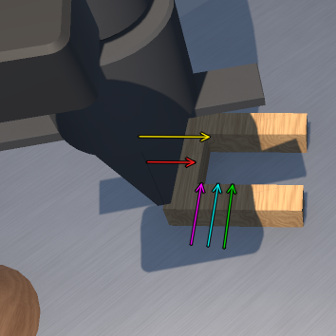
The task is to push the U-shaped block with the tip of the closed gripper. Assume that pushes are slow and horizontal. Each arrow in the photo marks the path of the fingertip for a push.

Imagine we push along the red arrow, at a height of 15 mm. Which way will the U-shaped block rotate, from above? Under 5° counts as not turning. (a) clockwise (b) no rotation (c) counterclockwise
b
